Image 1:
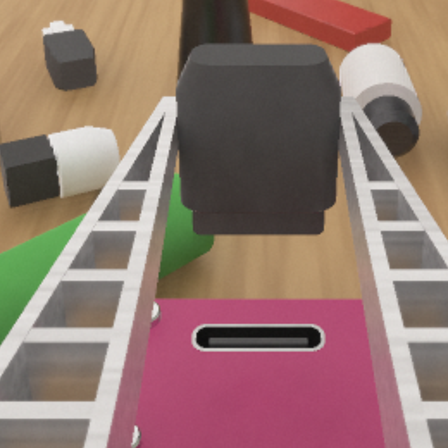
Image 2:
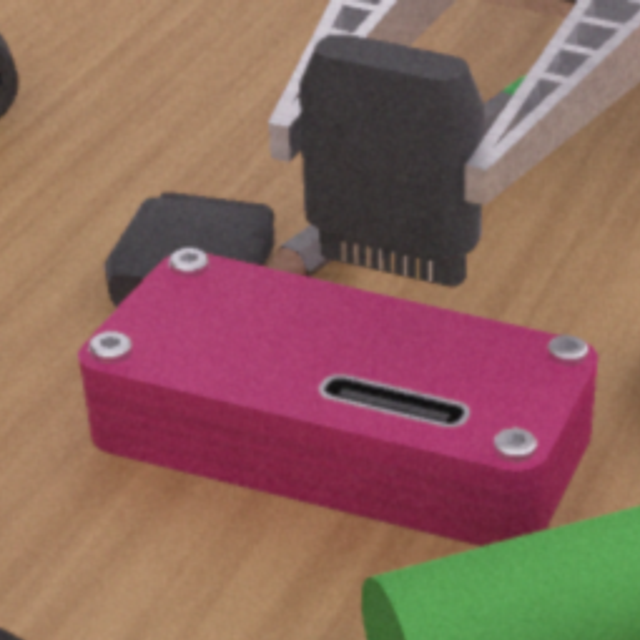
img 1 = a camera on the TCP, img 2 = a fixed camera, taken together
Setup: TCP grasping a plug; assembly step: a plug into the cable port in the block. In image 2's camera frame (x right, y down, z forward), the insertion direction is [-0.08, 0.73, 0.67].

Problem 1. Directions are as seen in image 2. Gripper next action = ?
It's lined up and straight, so push it straight in.

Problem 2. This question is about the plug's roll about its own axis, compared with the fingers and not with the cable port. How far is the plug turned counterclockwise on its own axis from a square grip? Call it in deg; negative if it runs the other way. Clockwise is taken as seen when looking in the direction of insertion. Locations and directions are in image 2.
0
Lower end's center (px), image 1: (258, 227)
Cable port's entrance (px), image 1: (258, 337)
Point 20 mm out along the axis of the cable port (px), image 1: (258, 254)
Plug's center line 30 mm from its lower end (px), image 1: (258, 79)
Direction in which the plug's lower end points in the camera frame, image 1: [0.00, 0.92, 0.40]
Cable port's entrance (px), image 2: (394, 400)
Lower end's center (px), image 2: (393, 265)
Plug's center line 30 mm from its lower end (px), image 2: (391, 87)
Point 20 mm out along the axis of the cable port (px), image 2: (393, 298)
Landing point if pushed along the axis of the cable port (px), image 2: (394, 400)
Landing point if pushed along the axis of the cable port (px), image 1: (258, 337)
